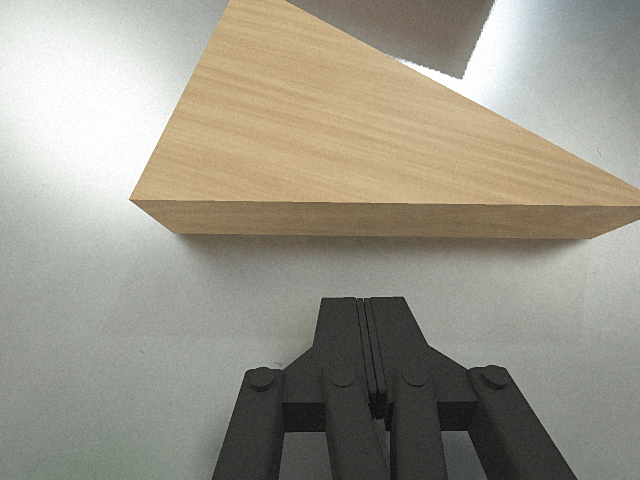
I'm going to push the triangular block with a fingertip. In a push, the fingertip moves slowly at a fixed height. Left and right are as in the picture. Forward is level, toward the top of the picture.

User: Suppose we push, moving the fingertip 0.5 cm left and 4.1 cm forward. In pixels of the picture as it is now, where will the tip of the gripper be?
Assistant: [338, 170]

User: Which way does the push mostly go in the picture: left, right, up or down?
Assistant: up

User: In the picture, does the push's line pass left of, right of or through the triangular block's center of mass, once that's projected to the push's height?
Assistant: Through it

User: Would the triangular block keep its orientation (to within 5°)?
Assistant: Yes

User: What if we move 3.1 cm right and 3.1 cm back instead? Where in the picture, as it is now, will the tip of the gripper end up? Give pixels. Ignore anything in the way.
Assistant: [496, 441]
